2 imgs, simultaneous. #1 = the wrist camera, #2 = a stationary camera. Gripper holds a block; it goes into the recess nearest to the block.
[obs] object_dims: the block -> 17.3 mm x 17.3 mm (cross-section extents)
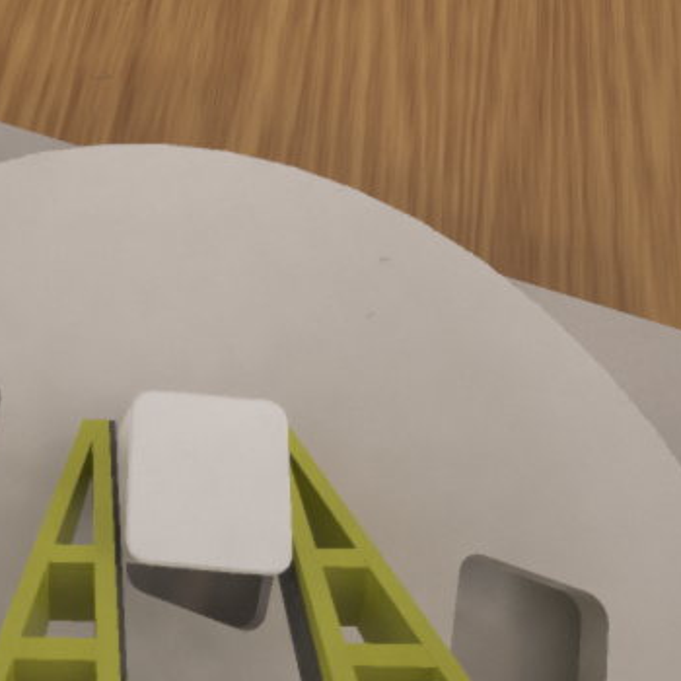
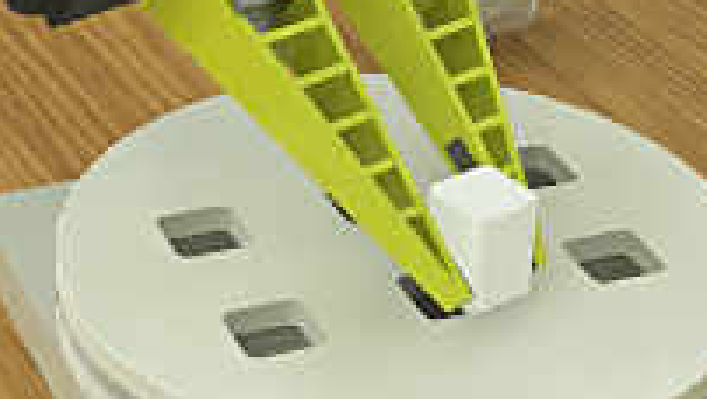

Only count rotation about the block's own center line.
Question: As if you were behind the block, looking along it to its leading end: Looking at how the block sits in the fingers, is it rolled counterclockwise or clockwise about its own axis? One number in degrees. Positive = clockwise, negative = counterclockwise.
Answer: +4
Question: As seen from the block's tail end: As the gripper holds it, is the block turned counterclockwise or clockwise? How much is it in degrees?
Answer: Clockwise, 4°
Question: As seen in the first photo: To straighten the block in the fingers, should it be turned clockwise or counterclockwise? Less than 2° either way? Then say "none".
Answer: Counterclockwise
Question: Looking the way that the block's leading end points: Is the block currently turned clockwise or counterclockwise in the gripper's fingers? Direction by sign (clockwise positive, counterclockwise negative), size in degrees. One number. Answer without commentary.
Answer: +4
